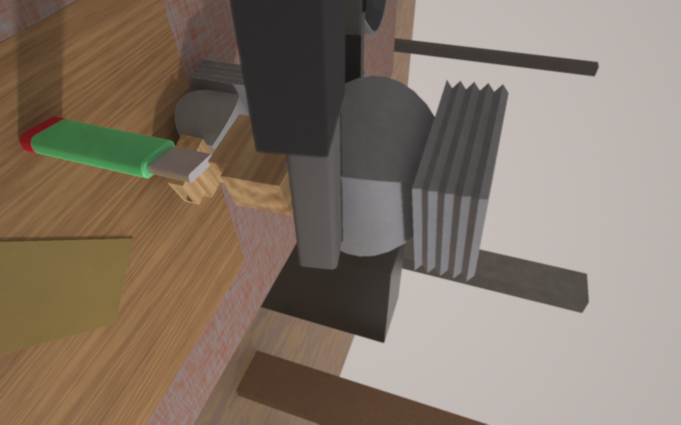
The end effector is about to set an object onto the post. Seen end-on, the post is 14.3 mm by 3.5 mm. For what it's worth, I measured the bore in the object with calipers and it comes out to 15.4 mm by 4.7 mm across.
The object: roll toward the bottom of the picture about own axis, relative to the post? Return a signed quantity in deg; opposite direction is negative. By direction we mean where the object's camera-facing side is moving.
15.4
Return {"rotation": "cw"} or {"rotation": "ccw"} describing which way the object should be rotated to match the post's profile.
{"rotation": "cw"}
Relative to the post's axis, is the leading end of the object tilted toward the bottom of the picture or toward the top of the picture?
Down
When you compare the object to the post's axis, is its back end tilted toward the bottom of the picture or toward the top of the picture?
Up
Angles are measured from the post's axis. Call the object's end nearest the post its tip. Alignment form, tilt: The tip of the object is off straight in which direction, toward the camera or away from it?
The tip is off straight by 3.4° away from the camera.
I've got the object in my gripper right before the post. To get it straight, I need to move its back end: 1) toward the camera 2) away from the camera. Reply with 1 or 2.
2
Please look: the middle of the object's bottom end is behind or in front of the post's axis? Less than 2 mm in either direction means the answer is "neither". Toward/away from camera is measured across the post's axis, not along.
In front
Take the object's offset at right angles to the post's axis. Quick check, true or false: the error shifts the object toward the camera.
True
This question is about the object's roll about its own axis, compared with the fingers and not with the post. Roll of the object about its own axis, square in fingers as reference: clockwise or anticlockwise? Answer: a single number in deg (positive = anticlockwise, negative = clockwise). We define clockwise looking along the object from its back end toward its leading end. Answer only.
10.0
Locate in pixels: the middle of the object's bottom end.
(229,147)
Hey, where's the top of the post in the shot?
(201,168)
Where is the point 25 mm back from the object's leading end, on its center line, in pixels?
(305,159)
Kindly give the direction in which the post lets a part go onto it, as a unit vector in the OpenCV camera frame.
[-0.94, -0.21, 0.25]
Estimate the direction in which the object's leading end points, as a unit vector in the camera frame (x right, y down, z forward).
[-0.93, -0.18, 0.31]
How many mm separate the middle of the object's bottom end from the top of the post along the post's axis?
15 mm
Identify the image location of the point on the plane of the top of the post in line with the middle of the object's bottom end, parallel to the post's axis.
(185,139)
